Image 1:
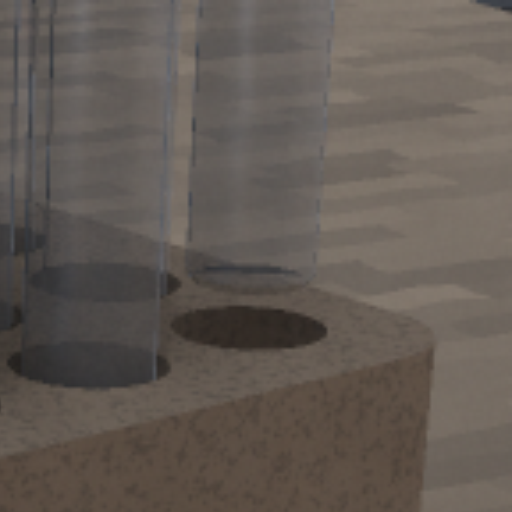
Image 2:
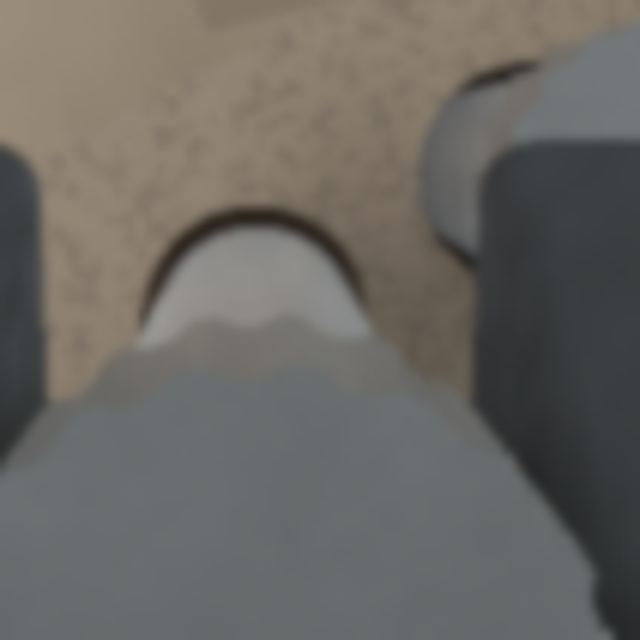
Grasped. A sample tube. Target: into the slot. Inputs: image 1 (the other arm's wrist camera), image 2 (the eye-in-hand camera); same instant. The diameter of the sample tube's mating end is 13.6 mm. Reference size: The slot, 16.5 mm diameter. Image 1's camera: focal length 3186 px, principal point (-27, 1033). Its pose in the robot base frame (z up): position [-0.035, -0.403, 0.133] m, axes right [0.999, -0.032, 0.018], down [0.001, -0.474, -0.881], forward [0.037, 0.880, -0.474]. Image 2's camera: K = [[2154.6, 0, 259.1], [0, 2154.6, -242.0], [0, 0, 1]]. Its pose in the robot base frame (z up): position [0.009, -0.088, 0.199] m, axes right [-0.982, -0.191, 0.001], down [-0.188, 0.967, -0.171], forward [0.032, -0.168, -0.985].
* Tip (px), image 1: (250, 279)
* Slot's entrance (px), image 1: (248, 327)
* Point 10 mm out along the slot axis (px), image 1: (254, 232)
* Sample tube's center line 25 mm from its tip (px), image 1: (264, 31)
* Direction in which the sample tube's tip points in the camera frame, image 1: [-0.02, 0.88, 0.47]
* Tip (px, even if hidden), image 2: (256, 328)
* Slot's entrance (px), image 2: (254, 322)
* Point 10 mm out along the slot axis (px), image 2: (254, 335)
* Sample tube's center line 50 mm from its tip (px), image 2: (257, 431)
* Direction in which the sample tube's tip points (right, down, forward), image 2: [0.00, 0.17, 0.99]
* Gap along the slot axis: 5 mm
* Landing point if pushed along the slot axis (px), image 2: (256, 322)
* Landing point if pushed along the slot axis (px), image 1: (247, 327)
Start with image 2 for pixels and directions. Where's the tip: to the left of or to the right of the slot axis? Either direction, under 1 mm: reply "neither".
neither
